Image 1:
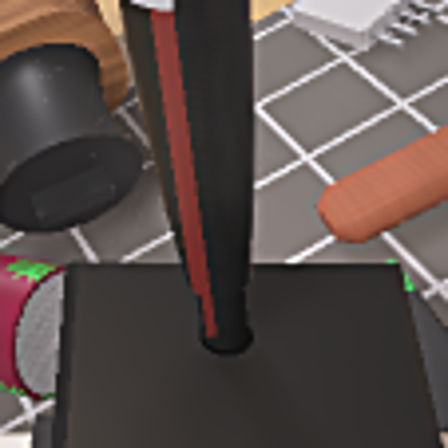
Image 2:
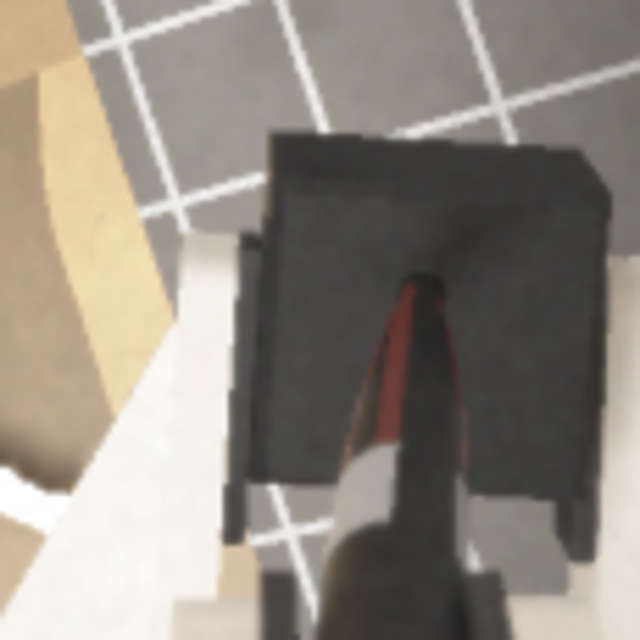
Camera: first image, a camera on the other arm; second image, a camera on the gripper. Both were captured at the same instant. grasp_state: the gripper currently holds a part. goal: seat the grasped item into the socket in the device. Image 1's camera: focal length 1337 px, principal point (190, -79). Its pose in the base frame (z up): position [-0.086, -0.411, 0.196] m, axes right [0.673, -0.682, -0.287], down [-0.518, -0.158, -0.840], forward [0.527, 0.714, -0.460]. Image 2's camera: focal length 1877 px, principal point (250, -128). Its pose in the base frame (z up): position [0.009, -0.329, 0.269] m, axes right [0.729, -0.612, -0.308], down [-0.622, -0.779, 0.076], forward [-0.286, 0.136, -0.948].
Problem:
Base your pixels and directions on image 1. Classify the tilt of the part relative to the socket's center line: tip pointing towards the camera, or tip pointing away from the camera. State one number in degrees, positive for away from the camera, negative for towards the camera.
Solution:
4.3

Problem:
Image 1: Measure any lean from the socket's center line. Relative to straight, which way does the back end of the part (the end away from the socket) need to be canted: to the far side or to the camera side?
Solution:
Far side

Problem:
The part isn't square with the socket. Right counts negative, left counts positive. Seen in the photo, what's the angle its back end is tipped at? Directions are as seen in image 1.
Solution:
6.9°

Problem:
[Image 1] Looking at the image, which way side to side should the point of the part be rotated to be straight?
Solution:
Left
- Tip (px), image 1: (225, 331)
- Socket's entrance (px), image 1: (226, 335)
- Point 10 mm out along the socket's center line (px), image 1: (232, 238)
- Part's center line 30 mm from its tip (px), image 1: (188, 24)
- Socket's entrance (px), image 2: (421, 296)
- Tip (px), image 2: (420, 297)
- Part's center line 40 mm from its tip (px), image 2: (398, 551)
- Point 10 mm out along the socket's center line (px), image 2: (434, 340)
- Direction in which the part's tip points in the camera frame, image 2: [0.12, -0.17, 0.98]
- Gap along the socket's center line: 0.4 mm
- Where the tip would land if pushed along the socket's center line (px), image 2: (420, 296)
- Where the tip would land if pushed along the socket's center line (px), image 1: (225, 335)
